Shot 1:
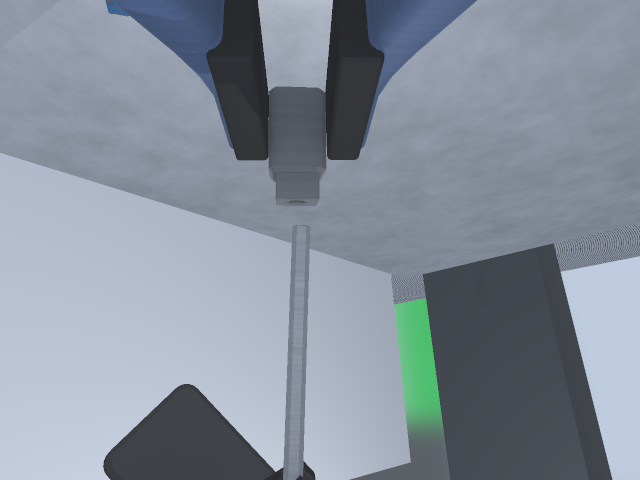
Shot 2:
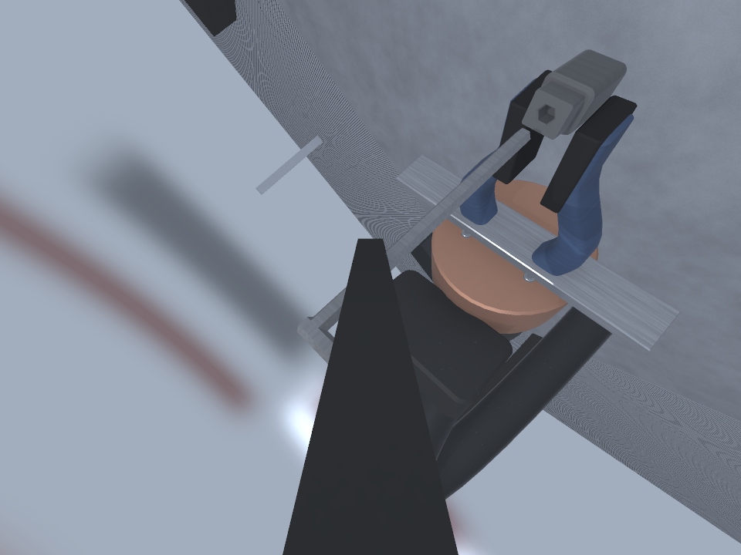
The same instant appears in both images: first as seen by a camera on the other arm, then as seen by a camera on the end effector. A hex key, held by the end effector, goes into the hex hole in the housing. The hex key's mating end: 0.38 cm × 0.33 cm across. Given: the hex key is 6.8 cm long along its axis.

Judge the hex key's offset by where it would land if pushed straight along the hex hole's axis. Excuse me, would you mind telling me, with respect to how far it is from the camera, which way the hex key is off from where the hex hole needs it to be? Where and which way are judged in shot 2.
Too far from the camera

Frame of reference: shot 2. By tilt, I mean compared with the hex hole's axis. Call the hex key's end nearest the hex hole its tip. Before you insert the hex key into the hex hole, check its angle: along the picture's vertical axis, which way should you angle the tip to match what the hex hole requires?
Down

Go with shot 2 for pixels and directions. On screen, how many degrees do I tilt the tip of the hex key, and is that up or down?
4°, down

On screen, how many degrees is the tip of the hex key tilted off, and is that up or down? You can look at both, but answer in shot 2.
4°, up

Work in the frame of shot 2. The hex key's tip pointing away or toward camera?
toward

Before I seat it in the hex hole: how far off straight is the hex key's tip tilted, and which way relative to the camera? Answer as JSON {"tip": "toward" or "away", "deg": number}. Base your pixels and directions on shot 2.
{"tip": "toward", "deg": 3}

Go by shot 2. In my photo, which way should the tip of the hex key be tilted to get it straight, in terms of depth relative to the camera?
Away from the camera

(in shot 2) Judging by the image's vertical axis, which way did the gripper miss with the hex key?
Down

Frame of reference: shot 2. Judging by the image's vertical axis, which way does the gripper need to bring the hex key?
Up
